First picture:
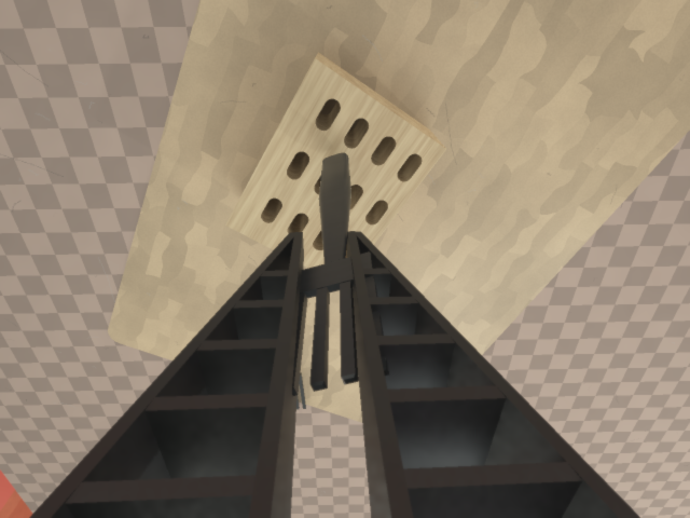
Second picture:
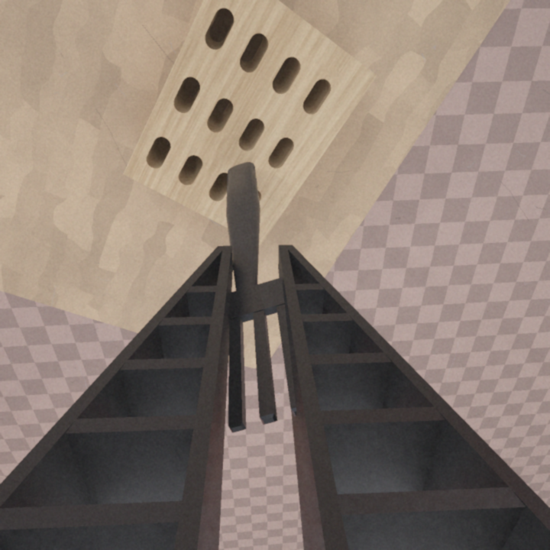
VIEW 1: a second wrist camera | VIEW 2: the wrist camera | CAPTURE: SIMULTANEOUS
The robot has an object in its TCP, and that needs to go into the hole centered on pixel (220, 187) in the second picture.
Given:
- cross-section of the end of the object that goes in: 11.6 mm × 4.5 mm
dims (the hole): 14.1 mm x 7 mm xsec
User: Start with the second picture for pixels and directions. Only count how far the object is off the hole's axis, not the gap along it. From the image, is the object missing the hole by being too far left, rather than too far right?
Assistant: No

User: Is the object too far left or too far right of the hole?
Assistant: right

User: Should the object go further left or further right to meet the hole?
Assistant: left

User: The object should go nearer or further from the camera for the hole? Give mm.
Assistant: Further, 10.3 mm.

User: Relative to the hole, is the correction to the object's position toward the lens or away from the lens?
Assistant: Away from the lens

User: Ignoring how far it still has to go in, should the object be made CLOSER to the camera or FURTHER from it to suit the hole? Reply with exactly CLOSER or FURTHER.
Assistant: FURTHER

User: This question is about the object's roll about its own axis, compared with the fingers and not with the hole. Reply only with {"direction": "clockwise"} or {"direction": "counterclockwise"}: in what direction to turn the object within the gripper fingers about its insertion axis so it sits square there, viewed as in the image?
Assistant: {"direction": "clockwise"}

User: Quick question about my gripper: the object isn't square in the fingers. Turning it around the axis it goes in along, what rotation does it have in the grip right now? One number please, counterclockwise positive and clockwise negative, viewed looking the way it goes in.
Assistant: 17.1°

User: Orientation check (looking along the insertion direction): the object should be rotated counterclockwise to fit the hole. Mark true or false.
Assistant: True

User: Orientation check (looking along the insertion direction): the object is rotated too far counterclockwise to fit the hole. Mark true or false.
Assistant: False

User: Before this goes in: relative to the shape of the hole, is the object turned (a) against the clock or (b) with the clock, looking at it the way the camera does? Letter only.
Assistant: b
